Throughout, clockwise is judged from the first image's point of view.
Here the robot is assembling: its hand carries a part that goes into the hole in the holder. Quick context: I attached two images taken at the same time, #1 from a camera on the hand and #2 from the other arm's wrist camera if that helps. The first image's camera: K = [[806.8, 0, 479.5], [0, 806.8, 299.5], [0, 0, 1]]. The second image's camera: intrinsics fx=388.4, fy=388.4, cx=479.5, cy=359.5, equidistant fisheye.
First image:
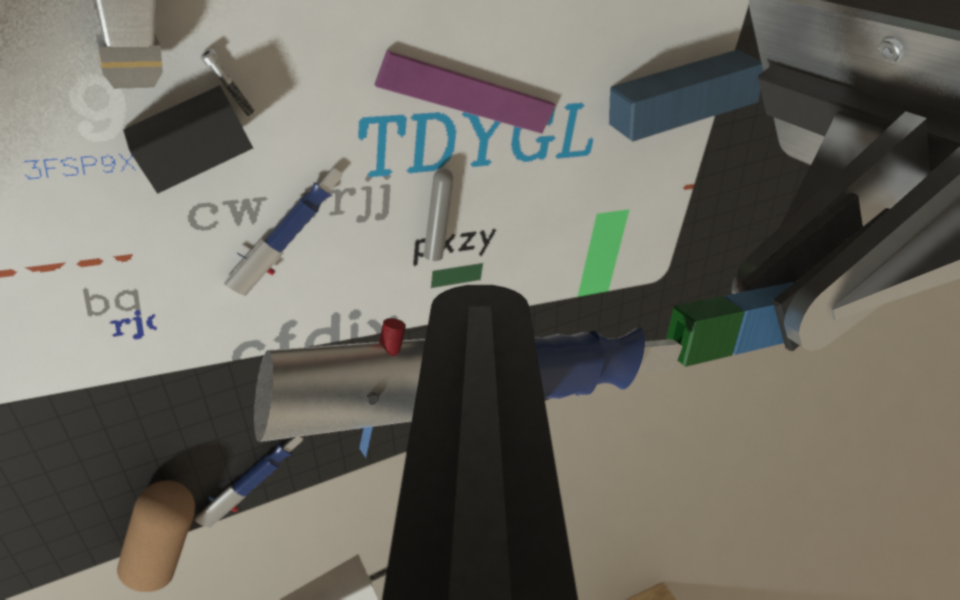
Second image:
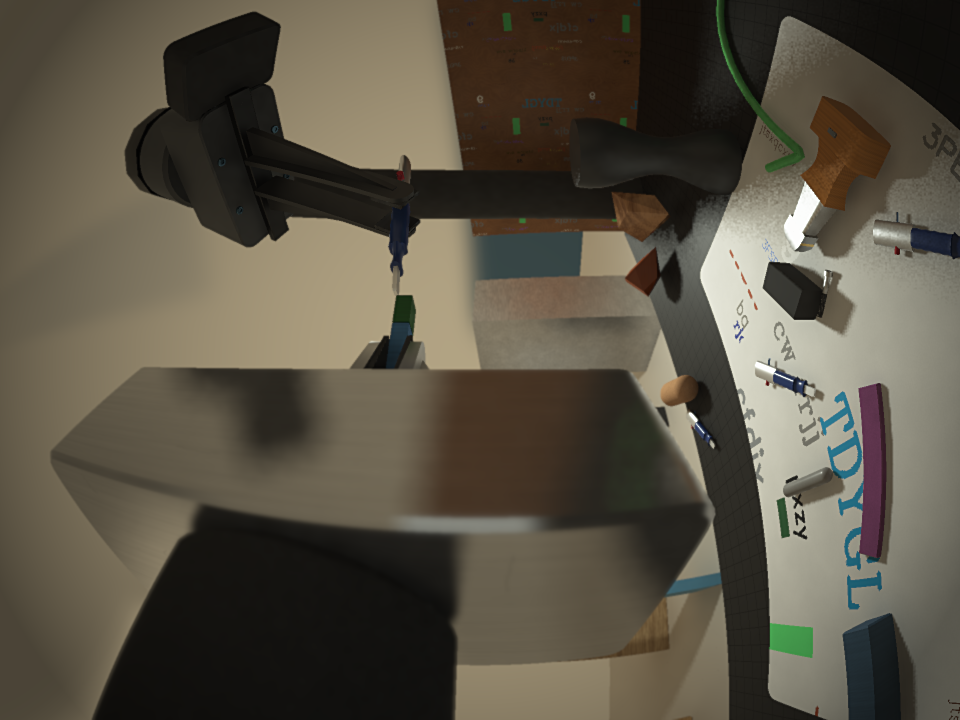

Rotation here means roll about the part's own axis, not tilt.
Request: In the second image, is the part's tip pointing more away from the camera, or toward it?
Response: Toward
